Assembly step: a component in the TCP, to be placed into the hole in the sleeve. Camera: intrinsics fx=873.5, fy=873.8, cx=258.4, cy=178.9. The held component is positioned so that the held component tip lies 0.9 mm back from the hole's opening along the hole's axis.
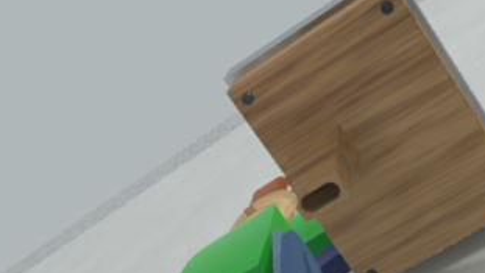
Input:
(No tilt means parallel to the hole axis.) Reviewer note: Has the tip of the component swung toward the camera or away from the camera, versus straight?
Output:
The tip has swung 6.8° away from the camera.
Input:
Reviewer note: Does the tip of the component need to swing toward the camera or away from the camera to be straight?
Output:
The tip needs to swing 6.8° toward the camera.
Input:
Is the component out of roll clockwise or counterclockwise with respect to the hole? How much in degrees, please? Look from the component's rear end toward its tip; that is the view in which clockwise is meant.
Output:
0.0 degrees
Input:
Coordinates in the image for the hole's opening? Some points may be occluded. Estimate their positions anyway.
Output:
(320, 197)
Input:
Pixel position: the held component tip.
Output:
(271, 187)
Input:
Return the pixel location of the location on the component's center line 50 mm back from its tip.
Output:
(257, 237)
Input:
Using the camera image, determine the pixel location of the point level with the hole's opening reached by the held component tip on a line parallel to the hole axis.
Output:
(271, 186)
